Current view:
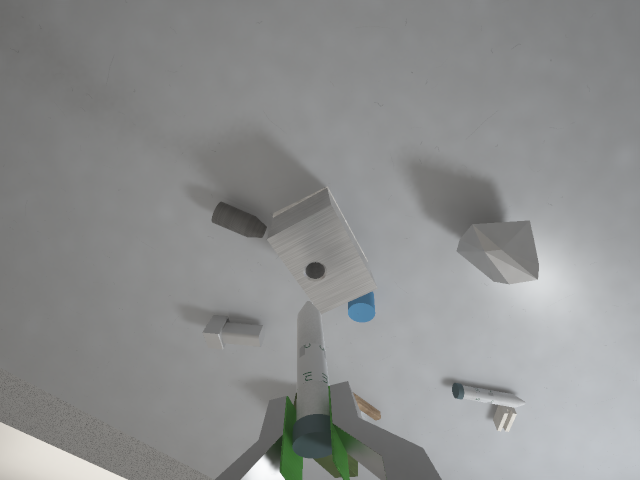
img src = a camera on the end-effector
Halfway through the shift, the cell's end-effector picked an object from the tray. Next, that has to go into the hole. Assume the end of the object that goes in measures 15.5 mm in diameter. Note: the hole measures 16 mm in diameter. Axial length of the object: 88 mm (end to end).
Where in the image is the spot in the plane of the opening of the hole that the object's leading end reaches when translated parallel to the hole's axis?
(308, 274)

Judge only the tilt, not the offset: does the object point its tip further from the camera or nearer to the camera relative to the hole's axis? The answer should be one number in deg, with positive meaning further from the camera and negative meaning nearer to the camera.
1

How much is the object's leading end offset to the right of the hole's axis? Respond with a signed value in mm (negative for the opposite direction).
-5.4

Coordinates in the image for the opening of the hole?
(315, 271)

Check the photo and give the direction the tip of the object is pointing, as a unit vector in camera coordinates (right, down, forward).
[-0.07, -0.45, 0.89]

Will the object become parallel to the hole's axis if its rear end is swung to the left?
Yes

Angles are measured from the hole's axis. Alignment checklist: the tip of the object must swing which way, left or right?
right

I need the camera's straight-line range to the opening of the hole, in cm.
21.4 cm

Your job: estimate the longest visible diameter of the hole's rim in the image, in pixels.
20

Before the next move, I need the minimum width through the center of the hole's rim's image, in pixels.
17

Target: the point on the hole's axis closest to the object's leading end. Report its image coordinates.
(316, 300)

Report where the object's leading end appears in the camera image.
(308, 303)

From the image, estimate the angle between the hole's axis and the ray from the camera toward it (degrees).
32

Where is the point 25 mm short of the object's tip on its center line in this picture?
(310, 329)

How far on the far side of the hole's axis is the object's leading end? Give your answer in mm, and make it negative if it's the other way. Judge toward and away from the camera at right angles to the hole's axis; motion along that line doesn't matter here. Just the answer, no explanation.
2.1

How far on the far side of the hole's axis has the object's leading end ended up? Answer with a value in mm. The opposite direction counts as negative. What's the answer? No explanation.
2.1

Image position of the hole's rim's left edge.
(305, 271)
